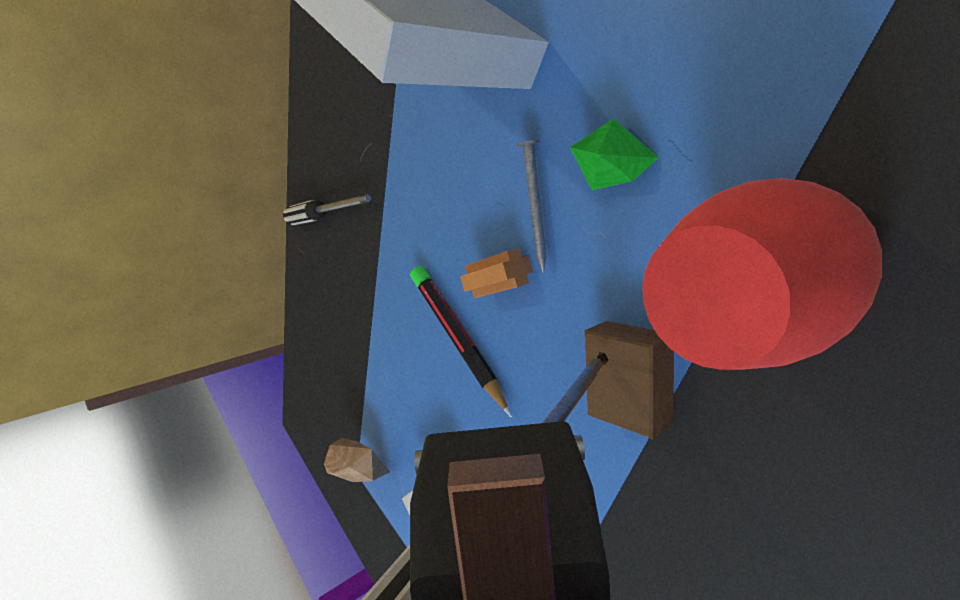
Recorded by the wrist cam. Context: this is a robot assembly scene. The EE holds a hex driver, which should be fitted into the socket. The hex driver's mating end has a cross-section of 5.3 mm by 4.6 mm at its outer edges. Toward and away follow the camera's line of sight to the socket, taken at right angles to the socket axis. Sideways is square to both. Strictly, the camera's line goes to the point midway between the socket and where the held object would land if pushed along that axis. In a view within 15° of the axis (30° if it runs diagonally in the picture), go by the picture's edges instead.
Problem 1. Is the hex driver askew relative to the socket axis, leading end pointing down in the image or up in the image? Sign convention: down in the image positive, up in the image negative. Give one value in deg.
-11
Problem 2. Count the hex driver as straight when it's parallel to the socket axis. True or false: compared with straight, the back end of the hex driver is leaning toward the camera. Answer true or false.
true
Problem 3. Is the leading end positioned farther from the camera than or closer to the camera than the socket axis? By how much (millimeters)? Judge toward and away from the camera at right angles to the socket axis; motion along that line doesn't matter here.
2.0 mm closer
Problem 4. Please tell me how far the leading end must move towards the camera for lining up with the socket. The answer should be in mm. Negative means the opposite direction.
-2.0
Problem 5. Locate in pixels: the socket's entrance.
(602, 358)
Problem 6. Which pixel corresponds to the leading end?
(597, 363)
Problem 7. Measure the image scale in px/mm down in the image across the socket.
2.5
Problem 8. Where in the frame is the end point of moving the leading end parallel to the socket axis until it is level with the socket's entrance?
(606, 358)
